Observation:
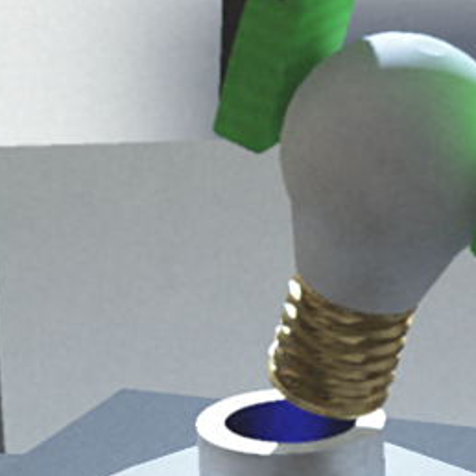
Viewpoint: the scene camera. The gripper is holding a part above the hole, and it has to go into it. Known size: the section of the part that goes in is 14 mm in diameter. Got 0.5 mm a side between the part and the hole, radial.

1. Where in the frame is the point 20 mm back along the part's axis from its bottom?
(373, 229)
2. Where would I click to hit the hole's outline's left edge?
(222, 422)
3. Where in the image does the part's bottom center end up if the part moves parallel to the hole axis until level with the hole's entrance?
(326, 422)
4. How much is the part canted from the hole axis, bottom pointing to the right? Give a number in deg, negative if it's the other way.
-16
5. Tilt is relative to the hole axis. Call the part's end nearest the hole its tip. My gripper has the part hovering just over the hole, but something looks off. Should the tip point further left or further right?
Further right.
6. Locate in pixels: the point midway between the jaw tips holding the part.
(391, 183)
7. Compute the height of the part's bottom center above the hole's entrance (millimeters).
4.3
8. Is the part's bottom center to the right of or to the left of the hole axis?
right
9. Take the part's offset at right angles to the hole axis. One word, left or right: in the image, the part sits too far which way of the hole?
right
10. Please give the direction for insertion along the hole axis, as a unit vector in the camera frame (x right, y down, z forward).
[0.02, 0.96, 0.28]
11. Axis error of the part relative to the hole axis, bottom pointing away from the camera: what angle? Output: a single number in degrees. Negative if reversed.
14
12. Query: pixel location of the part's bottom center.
(325, 385)
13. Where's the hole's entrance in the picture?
(290, 420)
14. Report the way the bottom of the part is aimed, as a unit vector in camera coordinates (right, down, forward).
[-0.26, 0.84, 0.47]
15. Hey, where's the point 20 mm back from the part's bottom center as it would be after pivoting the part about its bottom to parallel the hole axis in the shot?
(321, 208)
